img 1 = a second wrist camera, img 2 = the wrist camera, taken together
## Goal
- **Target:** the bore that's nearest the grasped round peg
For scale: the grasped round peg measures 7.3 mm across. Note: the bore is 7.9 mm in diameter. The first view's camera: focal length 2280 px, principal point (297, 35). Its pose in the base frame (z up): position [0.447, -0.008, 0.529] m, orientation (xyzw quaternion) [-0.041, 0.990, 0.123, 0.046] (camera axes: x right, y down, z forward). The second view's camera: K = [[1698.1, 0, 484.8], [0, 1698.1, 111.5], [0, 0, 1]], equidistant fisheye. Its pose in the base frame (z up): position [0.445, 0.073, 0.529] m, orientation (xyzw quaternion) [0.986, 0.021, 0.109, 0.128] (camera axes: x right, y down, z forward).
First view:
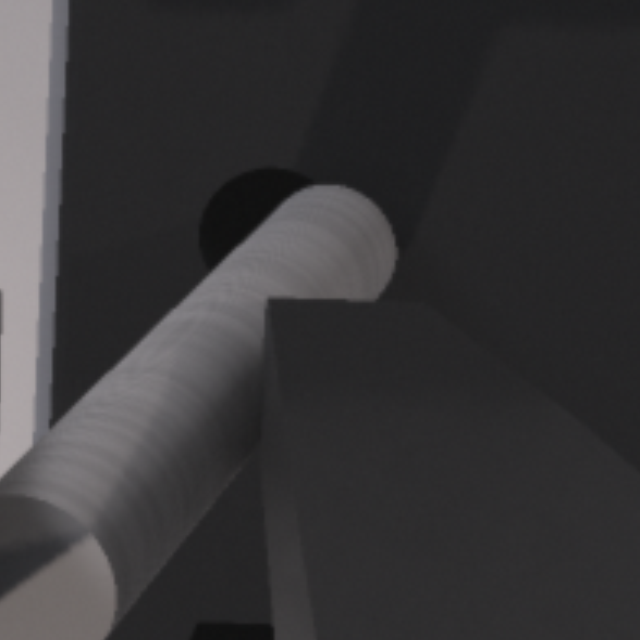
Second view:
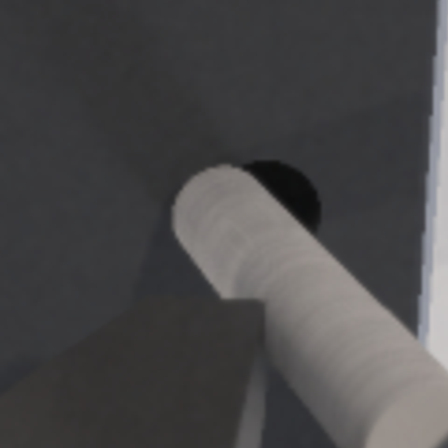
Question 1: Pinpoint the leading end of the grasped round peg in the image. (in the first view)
(332, 247)
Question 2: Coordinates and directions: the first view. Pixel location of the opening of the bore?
(270, 235)
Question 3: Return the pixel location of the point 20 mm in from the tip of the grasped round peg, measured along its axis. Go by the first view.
(211, 380)
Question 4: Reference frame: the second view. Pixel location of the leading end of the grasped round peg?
(220, 214)
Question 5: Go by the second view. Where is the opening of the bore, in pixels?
(267, 211)
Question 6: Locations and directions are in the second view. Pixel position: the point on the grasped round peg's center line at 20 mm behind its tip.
(304, 309)
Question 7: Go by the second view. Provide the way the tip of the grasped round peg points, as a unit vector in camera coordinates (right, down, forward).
[-0.40, -0.24, 0.88]
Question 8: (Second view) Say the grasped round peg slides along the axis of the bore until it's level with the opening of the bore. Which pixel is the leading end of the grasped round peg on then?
(222, 208)
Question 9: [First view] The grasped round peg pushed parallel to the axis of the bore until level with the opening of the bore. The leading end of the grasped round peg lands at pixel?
(330, 238)
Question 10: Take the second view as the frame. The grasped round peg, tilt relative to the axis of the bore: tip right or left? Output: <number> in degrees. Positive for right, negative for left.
-20
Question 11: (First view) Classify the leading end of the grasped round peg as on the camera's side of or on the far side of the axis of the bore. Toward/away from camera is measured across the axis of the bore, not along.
Far side
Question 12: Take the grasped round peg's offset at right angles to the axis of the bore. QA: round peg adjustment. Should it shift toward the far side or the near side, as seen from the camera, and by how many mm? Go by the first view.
Near side, 0.8 mm
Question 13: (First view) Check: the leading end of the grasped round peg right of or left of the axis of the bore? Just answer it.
Right
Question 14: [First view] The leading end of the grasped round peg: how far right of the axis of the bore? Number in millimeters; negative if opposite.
3.3
